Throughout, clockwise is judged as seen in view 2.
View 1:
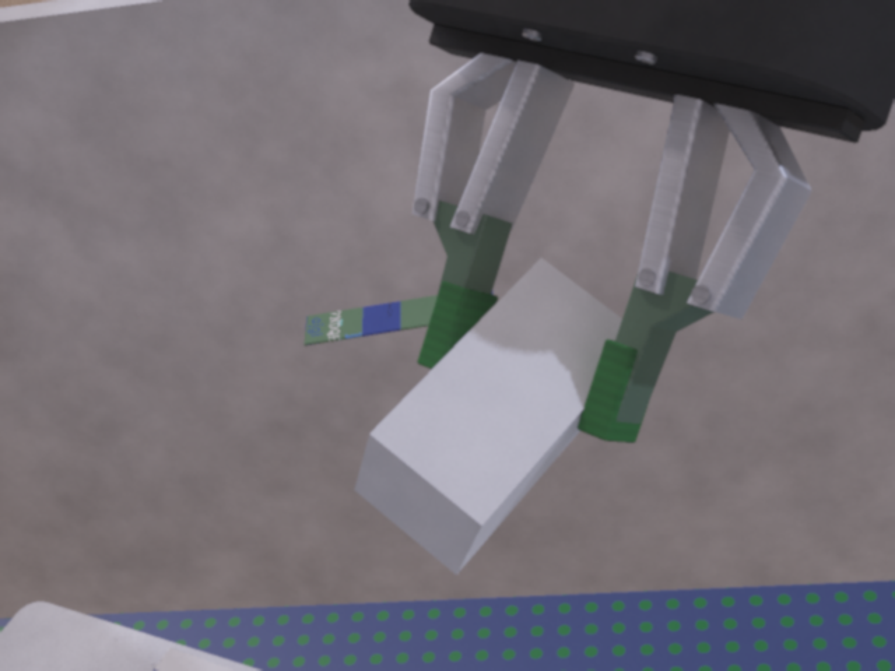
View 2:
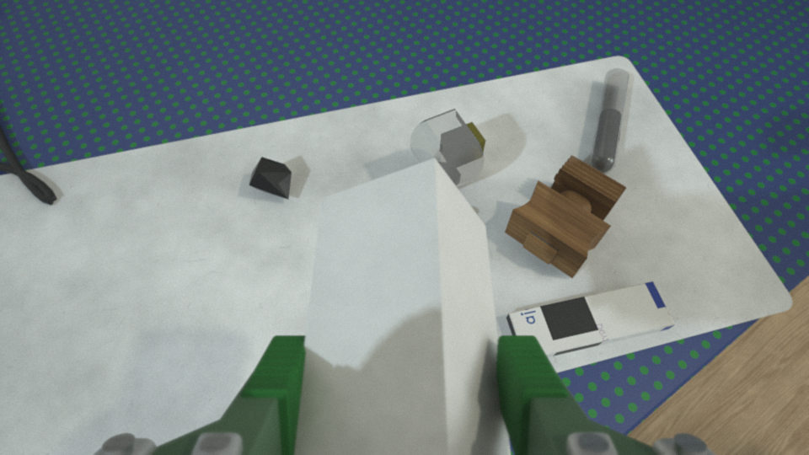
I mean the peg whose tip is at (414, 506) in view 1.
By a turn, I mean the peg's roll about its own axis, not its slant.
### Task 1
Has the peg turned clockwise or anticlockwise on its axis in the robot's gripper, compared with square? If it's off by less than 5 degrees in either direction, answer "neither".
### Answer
anticlockwise
